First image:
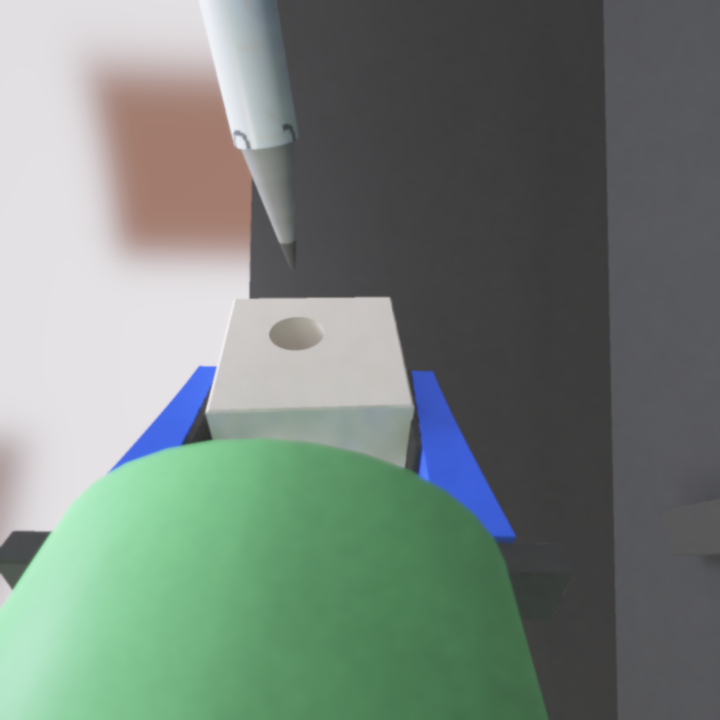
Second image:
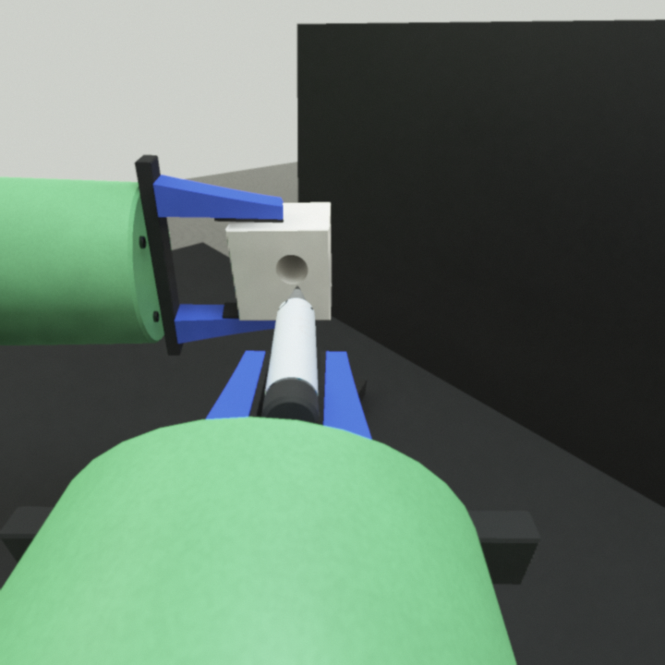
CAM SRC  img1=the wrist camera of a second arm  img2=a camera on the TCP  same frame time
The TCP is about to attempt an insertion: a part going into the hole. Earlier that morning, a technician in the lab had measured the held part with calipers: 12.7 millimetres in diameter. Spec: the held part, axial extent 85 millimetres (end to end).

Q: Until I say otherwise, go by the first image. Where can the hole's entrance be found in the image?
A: [296, 332]

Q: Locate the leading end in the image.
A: [293, 268]

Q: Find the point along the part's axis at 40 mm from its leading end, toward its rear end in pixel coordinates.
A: [252, 68]

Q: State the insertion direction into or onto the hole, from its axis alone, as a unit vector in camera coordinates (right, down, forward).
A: [-0.03, 0.75, 0.66]

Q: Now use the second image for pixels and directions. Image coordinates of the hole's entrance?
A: [291, 269]

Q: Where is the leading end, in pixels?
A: [297, 287]

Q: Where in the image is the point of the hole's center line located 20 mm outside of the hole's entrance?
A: [287, 291]

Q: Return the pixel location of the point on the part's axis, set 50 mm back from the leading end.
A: [294, 346]

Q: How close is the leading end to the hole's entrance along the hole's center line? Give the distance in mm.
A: 16.4 mm

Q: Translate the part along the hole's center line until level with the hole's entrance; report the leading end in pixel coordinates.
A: [300, 269]

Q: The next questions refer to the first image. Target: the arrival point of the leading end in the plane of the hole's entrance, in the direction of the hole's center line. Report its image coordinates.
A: [297, 324]

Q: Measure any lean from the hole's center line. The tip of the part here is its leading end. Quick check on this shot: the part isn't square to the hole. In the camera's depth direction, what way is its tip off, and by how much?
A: Toward the camera, 4.3°

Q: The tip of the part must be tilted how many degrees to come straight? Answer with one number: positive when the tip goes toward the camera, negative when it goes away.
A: -4.3°

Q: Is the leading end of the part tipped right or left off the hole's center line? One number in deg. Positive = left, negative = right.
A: -6.9

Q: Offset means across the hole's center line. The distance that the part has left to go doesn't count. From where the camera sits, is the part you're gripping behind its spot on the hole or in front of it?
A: Behind

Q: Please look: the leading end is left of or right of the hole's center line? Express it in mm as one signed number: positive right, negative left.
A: +0.3
